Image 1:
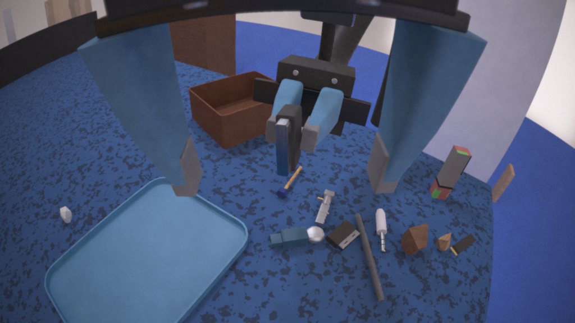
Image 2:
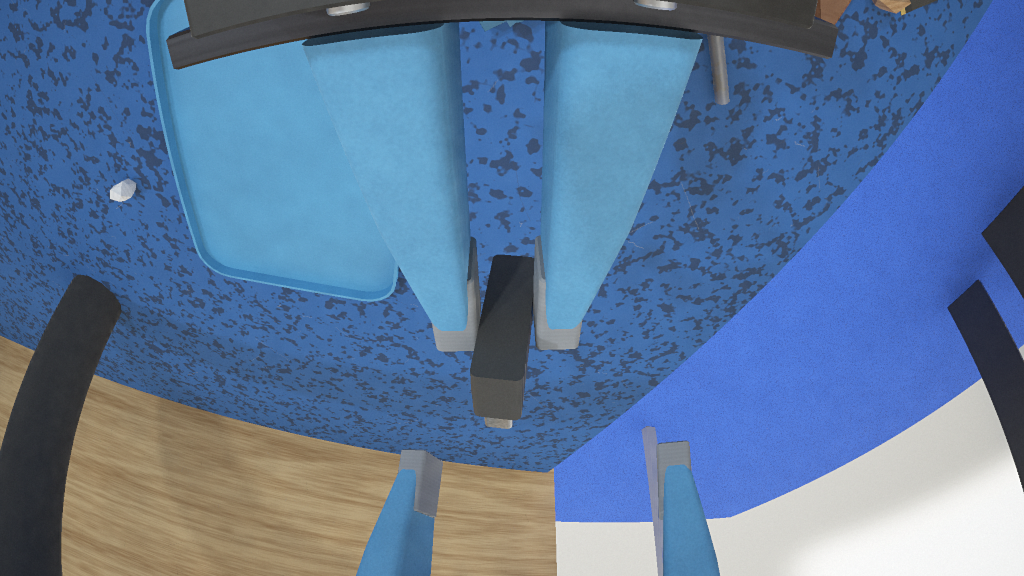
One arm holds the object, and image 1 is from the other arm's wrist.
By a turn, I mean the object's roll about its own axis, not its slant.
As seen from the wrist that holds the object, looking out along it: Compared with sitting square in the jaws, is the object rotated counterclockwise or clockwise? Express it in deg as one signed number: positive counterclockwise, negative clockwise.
-8
